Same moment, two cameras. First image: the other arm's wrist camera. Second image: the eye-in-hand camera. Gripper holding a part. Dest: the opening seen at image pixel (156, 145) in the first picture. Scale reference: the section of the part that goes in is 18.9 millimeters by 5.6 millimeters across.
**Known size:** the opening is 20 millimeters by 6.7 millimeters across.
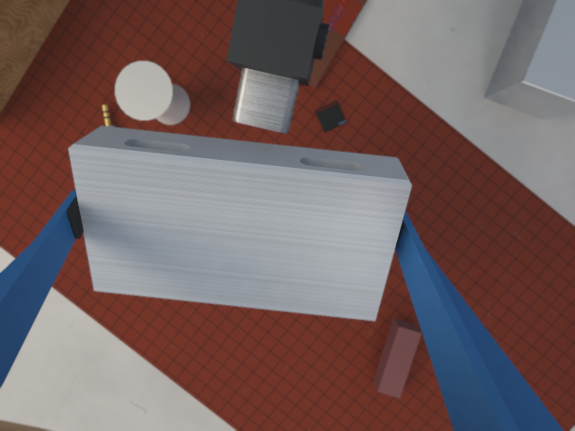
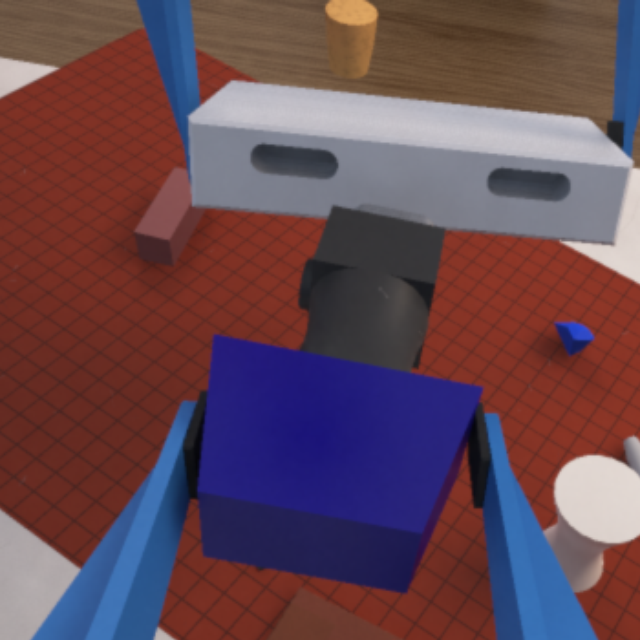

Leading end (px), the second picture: (394, 219)
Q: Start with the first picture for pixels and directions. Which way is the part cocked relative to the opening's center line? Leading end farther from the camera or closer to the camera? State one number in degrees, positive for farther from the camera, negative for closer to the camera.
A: -15
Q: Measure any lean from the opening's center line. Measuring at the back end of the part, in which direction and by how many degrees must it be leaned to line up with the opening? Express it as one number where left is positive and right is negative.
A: +10°
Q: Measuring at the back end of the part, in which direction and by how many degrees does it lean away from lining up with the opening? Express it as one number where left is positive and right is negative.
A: -10°
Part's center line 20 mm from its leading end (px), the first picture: (273, 64)
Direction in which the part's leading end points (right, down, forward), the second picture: [0.11, -0.72, 0.69]
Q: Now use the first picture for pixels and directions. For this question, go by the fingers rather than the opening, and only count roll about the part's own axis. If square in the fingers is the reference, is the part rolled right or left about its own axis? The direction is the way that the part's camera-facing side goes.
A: Left
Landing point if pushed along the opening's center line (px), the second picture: (394, 211)
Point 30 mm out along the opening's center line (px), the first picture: (149, 42)
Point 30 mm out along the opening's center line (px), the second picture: (548, 222)
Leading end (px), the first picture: (260, 127)
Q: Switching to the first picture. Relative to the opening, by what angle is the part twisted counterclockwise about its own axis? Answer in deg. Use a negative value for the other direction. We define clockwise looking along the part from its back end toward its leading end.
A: -4
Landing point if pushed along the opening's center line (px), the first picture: (259, 145)
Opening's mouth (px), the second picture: (529, 184)
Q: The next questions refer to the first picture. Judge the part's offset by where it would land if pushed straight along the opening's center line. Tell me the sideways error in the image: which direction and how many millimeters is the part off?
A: Right, 32 mm
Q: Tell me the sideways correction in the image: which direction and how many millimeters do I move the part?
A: Left, 32 mm
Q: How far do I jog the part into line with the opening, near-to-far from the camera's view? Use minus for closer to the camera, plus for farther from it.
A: -2 mm
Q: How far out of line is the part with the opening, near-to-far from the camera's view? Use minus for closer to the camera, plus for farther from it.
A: +2 mm
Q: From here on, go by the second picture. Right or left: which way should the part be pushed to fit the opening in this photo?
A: It should be pushed to the right.
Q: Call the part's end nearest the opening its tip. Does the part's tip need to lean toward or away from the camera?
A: It needs to lean away from the camera.
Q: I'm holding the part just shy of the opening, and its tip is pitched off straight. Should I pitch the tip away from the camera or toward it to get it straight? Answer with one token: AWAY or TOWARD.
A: AWAY
